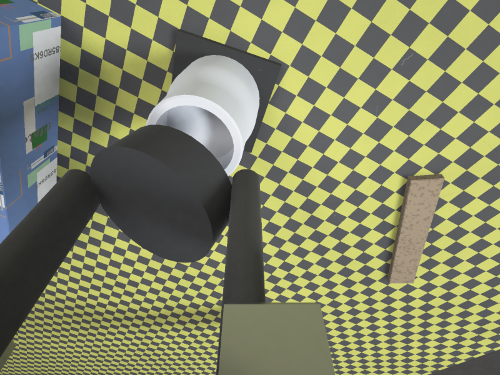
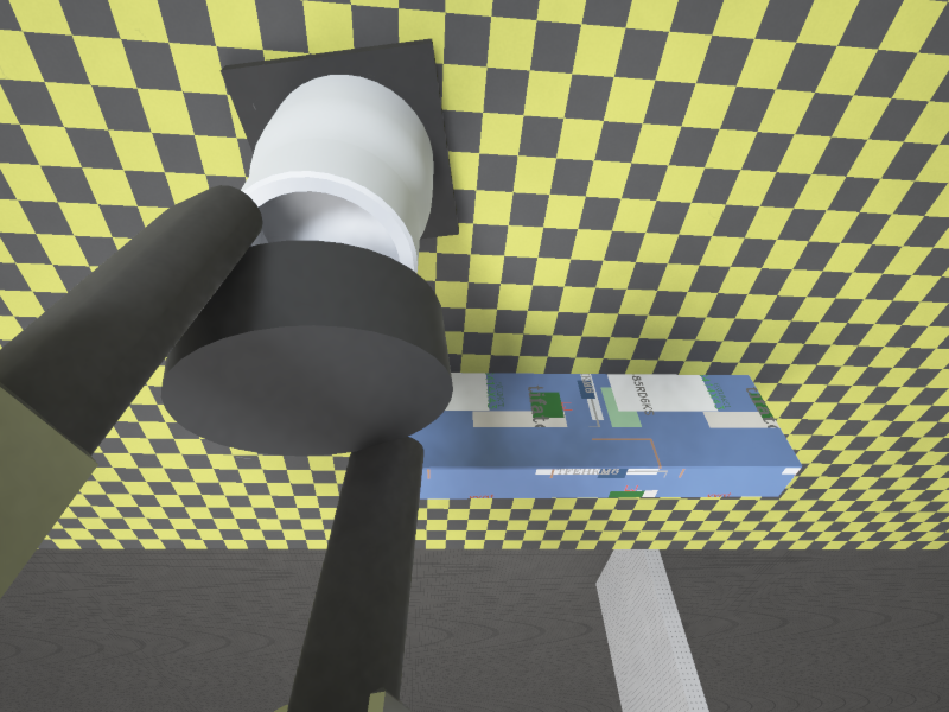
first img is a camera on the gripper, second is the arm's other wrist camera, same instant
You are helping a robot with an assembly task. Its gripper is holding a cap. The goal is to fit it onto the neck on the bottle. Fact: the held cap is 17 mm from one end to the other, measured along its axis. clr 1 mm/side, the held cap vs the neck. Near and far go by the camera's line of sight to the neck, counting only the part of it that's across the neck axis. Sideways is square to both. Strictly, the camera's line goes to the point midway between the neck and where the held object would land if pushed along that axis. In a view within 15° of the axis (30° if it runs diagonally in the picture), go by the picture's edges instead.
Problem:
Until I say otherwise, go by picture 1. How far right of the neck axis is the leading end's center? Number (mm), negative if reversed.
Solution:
+1.9
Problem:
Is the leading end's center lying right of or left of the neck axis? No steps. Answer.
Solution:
Right
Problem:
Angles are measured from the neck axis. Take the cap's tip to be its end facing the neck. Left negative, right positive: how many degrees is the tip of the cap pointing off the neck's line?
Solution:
15°
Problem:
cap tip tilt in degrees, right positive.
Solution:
15
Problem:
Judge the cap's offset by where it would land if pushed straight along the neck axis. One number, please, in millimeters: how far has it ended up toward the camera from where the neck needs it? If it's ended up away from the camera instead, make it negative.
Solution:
-3.5 mm
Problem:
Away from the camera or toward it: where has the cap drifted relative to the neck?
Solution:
Away from it
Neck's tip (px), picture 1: [193, 144]
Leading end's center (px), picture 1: [177, 184]
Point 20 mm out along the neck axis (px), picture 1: [180, 169]
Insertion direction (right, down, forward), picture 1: [0.11, -0.60, 0.79]
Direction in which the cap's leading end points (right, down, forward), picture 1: [0.39, -0.56, 0.73]
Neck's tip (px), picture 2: [321, 264]
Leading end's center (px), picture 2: [318, 328]
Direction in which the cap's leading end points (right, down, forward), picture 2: [-0.15, -0.85, 0.51]
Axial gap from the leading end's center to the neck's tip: 25.0 mm
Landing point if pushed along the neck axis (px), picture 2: [336, 259]
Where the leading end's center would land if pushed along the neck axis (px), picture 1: [194, 152]
